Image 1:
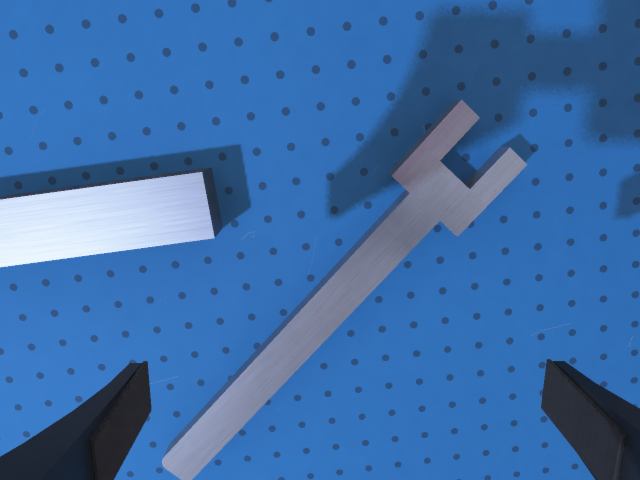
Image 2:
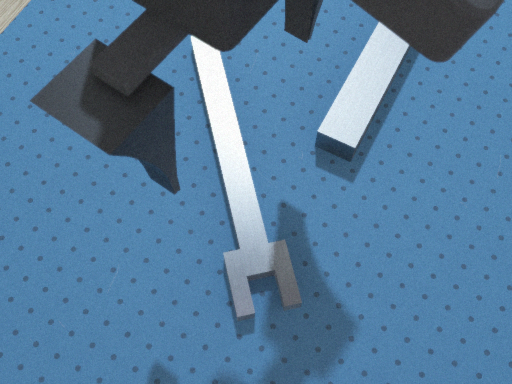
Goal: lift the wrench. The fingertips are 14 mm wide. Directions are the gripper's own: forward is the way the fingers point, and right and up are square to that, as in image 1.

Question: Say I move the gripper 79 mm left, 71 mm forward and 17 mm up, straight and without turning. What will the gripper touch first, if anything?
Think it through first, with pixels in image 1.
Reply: Path of the gripper's tip: (348, 384) to (131, 251)
Height above the table: 76 mm to 5 mm
After 90 mm, a finger hits the steel bar at (14, 265).
Answer: The steel bar

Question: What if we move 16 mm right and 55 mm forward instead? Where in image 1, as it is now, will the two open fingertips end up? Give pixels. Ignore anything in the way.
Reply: (240, 307) and (518, 306)

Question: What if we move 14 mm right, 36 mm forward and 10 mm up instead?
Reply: (223, 300) and (538, 300)

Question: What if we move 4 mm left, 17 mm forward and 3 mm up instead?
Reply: (154, 346) and (505, 344)

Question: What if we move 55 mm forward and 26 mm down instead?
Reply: (200, 374) and (471, 372)
